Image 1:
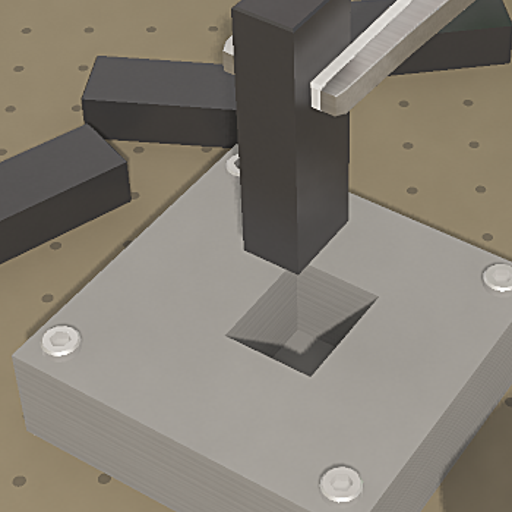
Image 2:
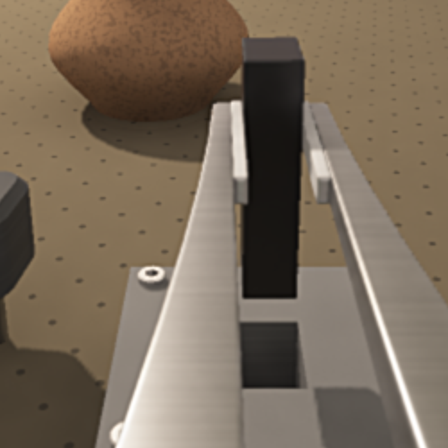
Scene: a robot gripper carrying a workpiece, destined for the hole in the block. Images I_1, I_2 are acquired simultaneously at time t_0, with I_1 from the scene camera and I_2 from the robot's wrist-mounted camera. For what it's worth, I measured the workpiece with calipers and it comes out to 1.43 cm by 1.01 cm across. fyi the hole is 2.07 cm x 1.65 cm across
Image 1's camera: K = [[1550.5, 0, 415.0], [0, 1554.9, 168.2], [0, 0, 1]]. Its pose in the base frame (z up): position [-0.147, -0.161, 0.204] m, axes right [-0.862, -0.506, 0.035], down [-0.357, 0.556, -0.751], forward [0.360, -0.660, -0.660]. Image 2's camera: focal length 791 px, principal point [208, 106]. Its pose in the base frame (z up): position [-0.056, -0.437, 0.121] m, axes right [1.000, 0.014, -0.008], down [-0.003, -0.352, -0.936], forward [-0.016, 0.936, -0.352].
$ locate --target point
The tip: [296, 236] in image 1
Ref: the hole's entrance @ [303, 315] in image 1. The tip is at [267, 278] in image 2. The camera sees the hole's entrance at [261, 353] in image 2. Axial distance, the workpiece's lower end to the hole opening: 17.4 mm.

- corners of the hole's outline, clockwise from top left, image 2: [220, 321], [297, 321], [307, 388], [220, 388]
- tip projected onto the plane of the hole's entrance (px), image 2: [265, 353]
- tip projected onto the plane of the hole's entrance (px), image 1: [298, 313]
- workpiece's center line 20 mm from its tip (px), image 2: [269, 184]
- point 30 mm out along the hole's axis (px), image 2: [263, 220]
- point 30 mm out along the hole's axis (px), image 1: [300, 178]

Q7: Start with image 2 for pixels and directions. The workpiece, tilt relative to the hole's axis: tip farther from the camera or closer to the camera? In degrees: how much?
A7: 0 deg

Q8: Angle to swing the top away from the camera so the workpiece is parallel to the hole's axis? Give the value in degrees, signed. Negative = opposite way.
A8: 0

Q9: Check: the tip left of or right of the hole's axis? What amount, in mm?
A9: 0.9 mm right

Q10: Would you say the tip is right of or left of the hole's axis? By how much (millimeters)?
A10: 0.9 mm right
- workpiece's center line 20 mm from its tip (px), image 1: [294, 139]

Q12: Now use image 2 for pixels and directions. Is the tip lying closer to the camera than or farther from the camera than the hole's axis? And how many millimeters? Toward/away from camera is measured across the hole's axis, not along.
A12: 0.1 mm farther

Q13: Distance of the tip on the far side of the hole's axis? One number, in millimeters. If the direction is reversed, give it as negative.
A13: 0.1

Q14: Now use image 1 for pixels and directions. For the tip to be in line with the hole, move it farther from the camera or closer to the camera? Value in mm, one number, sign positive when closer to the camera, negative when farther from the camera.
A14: 0.5
